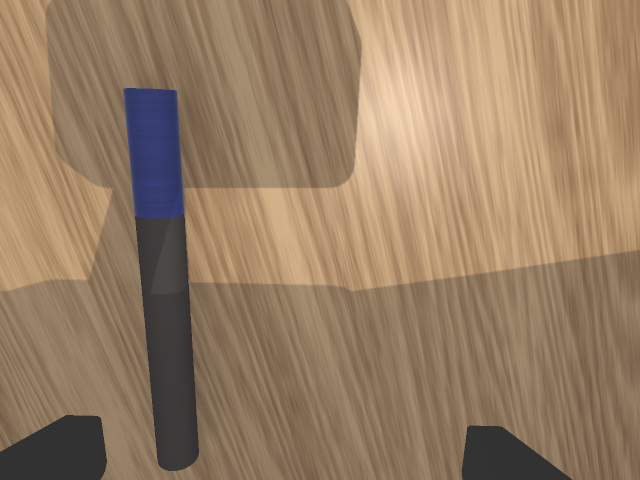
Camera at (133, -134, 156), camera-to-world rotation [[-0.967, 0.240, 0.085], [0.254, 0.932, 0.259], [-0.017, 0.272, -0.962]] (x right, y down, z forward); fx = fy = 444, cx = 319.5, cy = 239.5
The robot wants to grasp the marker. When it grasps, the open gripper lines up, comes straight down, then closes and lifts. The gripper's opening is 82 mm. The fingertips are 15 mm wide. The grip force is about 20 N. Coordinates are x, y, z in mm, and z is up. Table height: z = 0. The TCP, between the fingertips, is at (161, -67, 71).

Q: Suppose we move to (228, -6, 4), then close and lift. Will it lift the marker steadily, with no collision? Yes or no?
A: No

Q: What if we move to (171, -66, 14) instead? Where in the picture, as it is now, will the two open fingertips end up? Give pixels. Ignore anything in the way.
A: (155, 334) and (386, 340)

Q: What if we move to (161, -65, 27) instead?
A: (172, 347) and (424, 354)

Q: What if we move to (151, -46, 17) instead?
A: (223, 373) and (454, 379)
